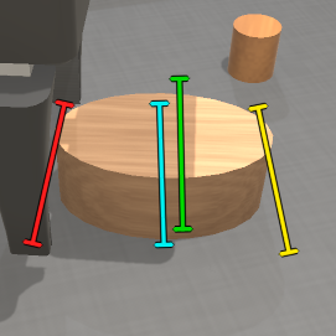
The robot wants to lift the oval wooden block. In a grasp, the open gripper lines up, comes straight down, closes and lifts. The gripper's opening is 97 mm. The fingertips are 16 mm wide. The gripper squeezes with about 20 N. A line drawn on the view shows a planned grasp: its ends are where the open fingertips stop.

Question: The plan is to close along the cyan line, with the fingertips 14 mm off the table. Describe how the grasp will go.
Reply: It's held firmly, and lifts cleanly.
